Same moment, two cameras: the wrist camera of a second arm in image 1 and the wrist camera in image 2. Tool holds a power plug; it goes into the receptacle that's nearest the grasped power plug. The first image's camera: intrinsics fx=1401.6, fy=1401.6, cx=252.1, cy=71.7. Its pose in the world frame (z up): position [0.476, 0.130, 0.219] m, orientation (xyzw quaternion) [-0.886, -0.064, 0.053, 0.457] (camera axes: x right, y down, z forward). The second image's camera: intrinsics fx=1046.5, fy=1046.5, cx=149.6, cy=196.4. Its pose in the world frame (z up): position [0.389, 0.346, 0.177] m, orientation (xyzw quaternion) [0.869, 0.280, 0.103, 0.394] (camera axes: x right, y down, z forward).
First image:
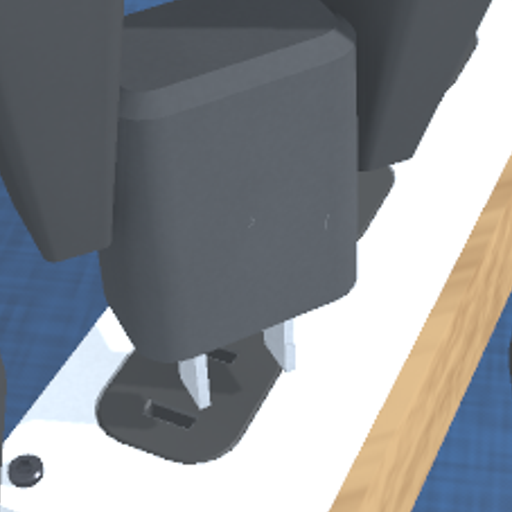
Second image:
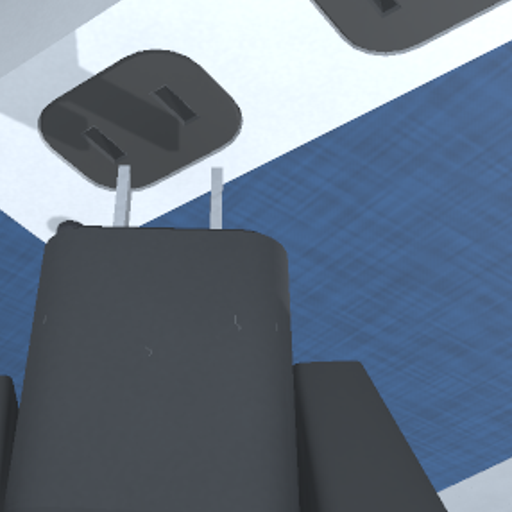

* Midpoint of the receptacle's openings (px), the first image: [191, 381]
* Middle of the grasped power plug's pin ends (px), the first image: [238, 375]
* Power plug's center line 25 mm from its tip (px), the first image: [227, 235]
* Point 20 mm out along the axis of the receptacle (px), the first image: [182, 275]
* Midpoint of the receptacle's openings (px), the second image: [139, 126]
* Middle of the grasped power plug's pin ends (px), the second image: [170, 180]
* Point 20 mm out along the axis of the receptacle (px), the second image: [131, 237]
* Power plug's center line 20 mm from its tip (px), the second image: [164, 295]
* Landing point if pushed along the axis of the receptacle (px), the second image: [171, 156]
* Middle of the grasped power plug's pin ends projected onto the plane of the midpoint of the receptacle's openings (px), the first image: [239, 398]

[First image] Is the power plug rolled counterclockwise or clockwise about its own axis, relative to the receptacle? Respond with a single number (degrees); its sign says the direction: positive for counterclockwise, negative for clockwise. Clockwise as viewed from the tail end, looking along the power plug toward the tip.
-37.8

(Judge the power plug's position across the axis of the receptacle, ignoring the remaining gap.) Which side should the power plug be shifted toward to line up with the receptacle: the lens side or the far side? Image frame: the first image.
the far side

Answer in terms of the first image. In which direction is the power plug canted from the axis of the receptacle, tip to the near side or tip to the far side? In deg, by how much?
0.2° to the near side

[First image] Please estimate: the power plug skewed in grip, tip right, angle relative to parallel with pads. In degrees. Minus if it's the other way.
4.9

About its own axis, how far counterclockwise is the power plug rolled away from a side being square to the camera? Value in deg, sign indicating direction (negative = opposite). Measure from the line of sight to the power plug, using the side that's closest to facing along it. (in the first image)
22.9

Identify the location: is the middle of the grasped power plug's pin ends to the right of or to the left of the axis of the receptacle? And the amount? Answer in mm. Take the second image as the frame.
4.8 mm right

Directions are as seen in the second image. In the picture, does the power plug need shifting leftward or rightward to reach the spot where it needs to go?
It needs shifting leftward.
